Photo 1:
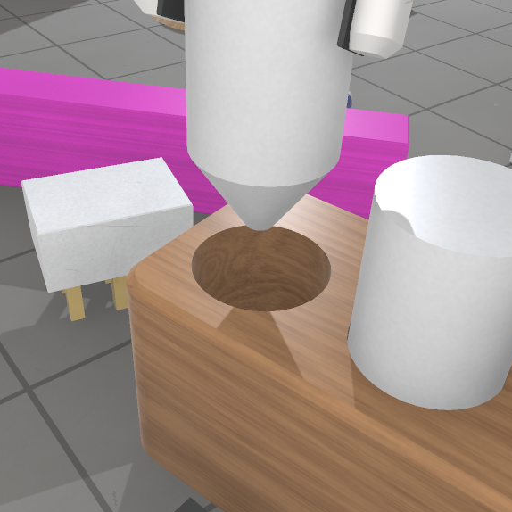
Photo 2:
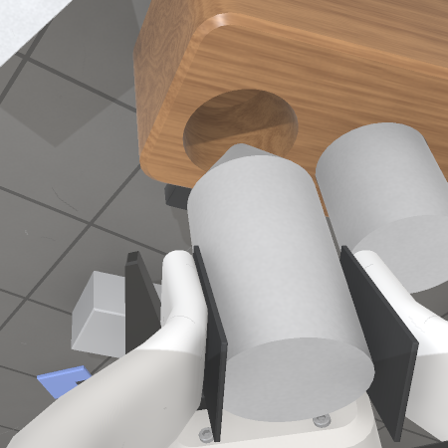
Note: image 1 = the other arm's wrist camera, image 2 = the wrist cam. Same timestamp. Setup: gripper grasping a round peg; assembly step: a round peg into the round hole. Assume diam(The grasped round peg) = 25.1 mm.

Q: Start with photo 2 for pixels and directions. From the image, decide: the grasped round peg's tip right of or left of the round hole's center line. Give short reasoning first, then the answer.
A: Tip at (239, 152), round hole at (240, 135)
Gap along the axis ≈ 7.8 mm
Pushed straight in, it lands at (234, 129)
Its miss has a component of 4.1 px left
Scale that way ≈ 4.6 px/mm
Offset = 4.1 / 4.6 = 0.9 mm
Answer: left

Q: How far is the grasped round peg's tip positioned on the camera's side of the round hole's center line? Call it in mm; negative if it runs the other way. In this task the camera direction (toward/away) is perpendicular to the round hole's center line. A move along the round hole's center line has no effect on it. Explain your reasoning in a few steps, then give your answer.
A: Photo 2: tip at (239, 152), round hole at (240, 135)
Photo 1: tip at (259, 222), round hole at (261, 264)
Let g be the gap along the axis, d the offset away from photo 2's camera, and s the offset to the right in photo 2
s ≈ -0.9 mm
In photo 2 it looks 3.5 mm out along the axis: 0.66 g + 0.75 d = 3.5
In photo 1 it looks 7.5 mm out along the axis: 0.79 g - 0.62 d - 0.01 s = 7.5
Solving: g = 7.8 mm, d = -2.2 mm
Answer: 2.2

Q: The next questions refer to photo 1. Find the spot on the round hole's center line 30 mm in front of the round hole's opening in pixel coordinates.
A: (271, 112)

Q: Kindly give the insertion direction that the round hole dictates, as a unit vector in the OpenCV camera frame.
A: [-0.04, 0.79, 0.61]

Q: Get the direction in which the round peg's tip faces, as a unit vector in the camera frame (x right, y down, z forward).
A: [-0.04, 0.79, 0.61]

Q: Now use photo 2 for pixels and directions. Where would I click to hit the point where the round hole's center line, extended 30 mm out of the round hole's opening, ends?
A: (263, 236)

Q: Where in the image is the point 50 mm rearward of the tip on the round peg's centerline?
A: (285, 358)

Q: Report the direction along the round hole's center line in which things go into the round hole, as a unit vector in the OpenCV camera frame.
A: [0.00, -0.69, 0.73]

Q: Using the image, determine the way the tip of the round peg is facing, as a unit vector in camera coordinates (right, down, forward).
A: [0.00, -0.69, 0.73]

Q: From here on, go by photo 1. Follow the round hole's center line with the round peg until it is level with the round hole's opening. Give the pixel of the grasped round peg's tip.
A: (257, 257)
